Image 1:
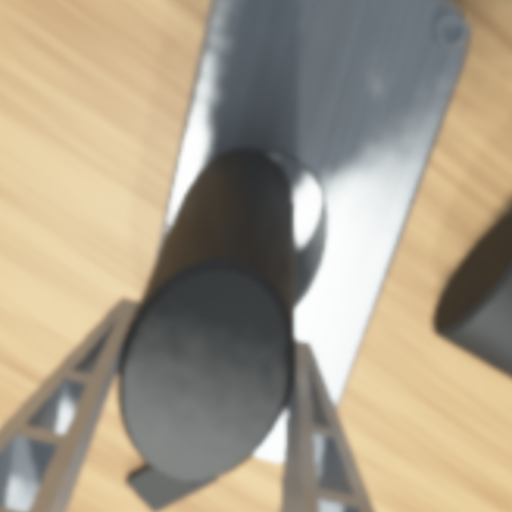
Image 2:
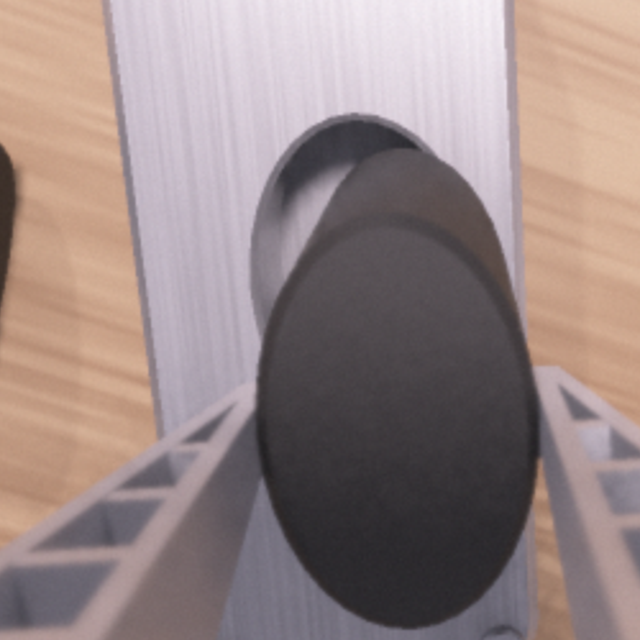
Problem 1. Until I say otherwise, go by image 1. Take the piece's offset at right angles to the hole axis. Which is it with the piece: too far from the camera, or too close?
Too close to the camera, 2.8 mm.
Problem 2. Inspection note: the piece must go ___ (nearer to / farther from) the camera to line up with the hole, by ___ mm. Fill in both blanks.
Farther from, 2.8 mm
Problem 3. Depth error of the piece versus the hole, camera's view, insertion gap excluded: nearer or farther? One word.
nearer
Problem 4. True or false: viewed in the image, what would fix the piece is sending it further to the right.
True
